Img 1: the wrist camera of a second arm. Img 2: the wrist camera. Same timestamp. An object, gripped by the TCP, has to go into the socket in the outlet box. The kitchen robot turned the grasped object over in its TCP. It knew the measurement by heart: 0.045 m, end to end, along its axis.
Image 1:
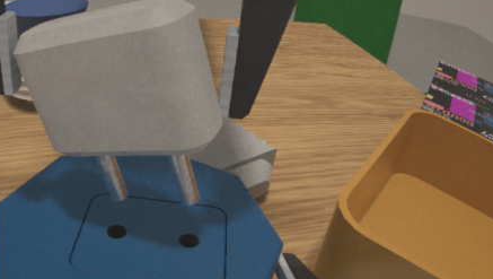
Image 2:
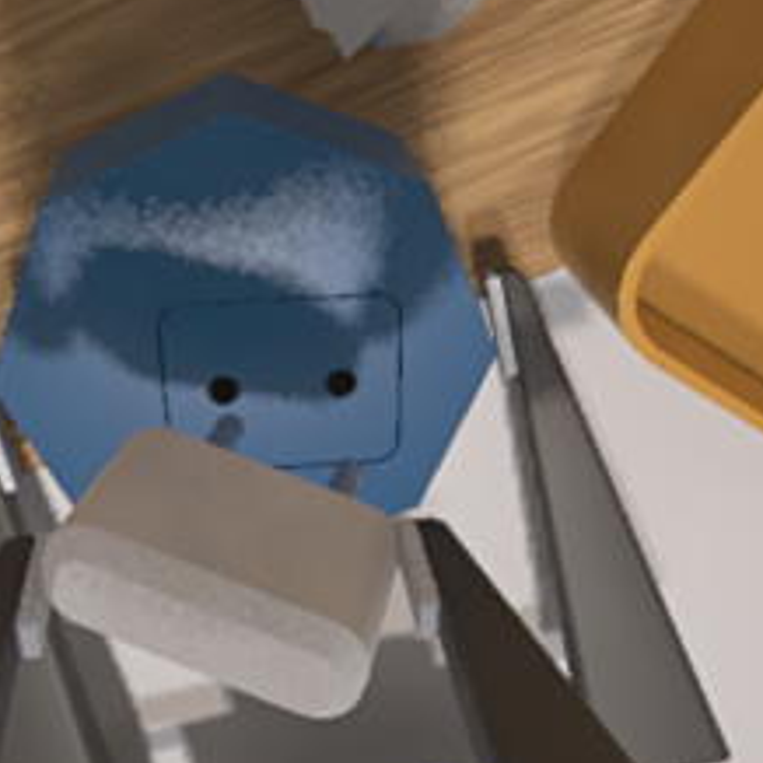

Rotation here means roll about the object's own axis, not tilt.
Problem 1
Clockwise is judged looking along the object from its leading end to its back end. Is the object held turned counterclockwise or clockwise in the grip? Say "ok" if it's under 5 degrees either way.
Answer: Counterclockwise
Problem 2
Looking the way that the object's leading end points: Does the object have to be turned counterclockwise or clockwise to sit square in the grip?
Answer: Counterclockwise
